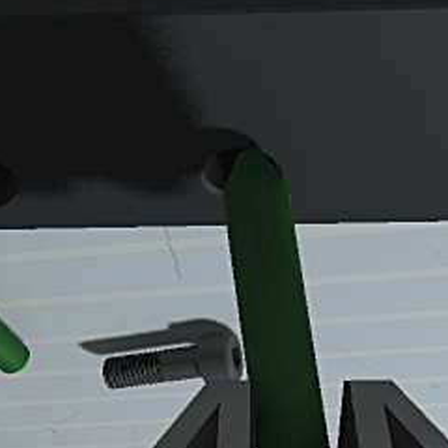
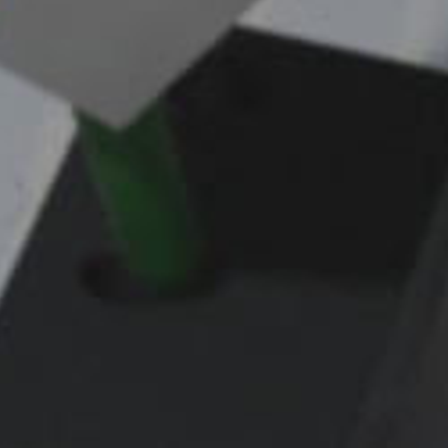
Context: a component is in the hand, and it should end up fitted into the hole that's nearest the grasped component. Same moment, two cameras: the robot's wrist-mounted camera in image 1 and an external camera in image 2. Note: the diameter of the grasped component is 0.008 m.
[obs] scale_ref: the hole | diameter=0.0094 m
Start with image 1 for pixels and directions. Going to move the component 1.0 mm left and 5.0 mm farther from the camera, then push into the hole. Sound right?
Not yet. Tilt the component's tail end 8.6° left and 18.8° closer to the camera, pivoting on its tip. Then make that move, and guide it straight in.
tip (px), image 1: (249, 153)
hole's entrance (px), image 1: (241, 175)
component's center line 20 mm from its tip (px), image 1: (273, 314)
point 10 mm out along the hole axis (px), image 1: (239, 240)
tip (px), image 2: (176, 288)
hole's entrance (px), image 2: (129, 274)
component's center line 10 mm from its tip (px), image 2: (150, 211)
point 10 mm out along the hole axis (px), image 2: (140, 192)
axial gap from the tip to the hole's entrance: 0.6 mm
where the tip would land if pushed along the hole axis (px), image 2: (175, 293)
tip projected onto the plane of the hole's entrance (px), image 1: (249, 149)
